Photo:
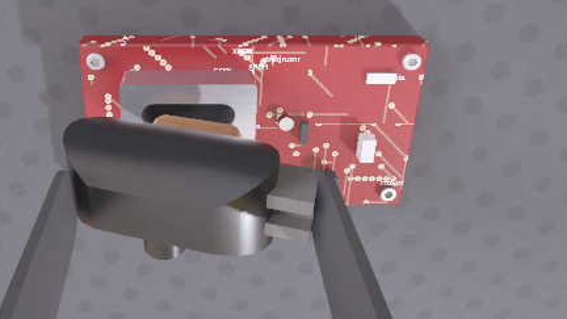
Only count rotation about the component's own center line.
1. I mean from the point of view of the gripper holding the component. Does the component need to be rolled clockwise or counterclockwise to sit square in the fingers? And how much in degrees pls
1 degree clockwise
